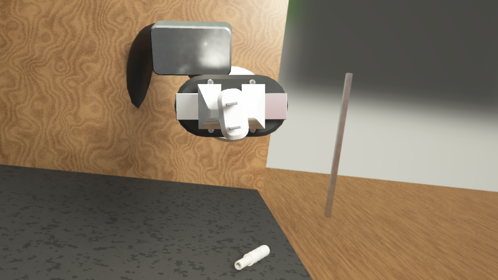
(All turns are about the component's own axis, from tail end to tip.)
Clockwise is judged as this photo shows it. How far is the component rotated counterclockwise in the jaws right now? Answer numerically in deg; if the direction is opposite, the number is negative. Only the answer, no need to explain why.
7
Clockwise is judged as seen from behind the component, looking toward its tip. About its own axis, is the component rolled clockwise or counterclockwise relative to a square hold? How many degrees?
Clockwise, 7°
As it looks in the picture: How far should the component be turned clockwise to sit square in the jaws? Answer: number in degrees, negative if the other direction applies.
7
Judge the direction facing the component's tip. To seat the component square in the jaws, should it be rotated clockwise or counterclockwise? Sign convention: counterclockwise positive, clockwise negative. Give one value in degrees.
-7
